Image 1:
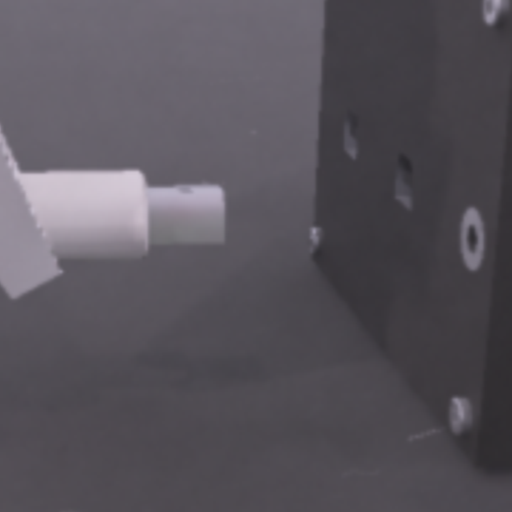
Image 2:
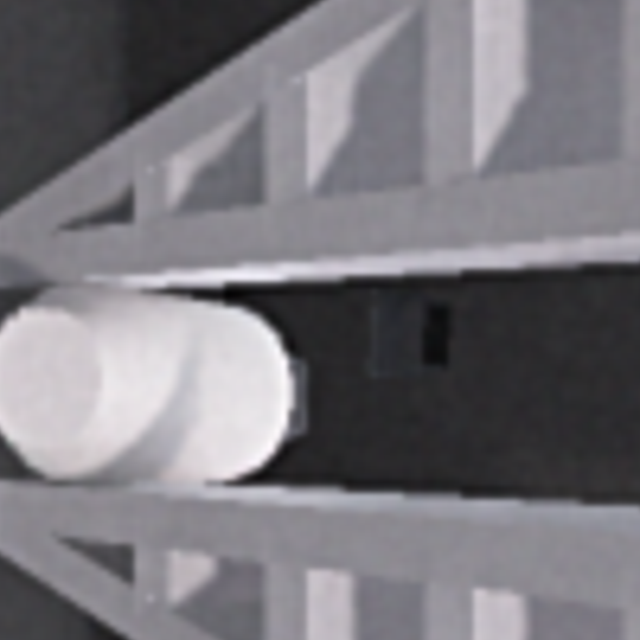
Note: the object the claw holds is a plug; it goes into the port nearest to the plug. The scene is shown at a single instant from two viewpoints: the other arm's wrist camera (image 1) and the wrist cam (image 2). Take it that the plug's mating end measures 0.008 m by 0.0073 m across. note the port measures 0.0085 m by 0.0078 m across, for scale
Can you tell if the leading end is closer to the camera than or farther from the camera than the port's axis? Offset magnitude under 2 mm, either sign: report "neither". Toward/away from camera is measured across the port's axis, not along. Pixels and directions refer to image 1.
closer
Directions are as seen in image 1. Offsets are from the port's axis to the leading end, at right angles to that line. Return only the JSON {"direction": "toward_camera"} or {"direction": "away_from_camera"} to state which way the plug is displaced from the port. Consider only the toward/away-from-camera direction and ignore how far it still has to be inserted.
{"direction": "toward_camera"}
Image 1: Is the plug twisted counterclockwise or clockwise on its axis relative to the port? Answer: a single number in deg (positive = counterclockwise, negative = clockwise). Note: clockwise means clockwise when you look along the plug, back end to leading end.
4
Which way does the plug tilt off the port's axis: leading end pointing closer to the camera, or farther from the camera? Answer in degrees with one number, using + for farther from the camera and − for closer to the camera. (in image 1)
-3
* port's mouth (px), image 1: (404, 179)
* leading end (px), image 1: (222, 213)
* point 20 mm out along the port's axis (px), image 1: (283, 182)
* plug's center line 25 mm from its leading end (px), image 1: (57, 217)
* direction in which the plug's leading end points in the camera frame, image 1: [0.98, -0.03, 0.19]
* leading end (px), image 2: (267, 397)
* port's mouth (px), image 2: (410, 334)
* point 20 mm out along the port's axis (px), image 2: (346, 331)
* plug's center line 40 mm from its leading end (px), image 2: (57, 379)
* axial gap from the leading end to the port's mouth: 0.0308 m
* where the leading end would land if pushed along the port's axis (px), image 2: (375, 393)
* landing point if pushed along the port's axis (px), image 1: (414, 208)
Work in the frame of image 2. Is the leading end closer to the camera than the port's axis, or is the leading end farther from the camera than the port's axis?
farther
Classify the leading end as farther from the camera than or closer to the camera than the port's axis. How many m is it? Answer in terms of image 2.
farther, 0.0034 m
